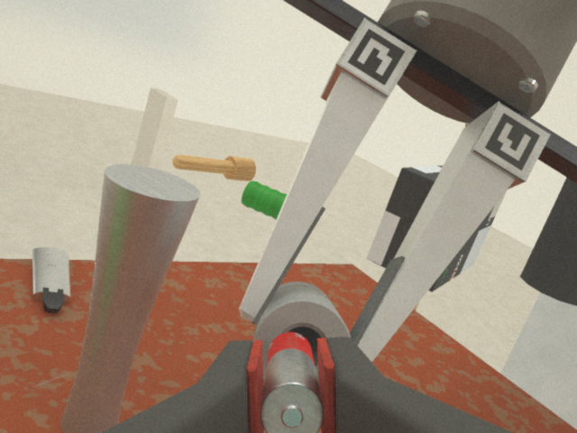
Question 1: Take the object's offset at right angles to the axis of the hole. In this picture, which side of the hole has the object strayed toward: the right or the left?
It has strayed toward the left.
